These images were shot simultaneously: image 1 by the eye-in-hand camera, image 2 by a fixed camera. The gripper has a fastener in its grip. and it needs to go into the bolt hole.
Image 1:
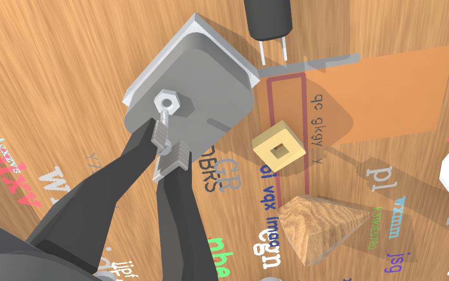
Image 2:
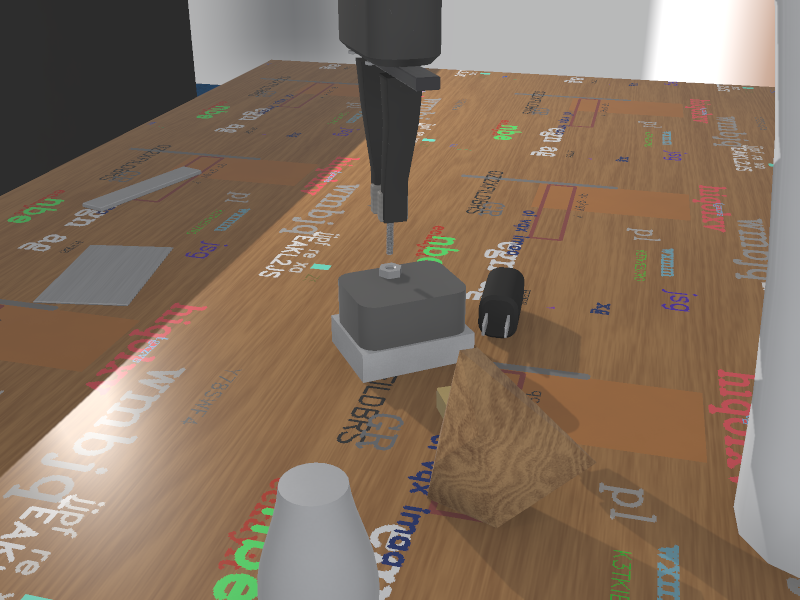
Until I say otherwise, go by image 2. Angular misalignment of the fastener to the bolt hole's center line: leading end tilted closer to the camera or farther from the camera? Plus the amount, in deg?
5° farther
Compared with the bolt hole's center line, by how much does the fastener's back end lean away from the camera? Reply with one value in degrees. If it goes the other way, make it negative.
-5
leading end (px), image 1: (164, 112)
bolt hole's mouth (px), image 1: (167, 104)
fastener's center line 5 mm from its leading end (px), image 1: (164, 118)
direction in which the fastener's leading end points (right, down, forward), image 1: [-0.10, -0.62, 0.78]
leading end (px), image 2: (389, 253)
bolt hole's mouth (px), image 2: (390, 267)
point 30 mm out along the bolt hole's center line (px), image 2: (390, 217)
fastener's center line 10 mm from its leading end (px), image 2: (389, 237)
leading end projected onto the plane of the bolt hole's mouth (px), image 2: (389, 267)
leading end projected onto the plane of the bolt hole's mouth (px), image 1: (166, 104)
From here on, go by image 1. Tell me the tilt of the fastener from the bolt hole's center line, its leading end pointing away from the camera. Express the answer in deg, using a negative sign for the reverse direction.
-3
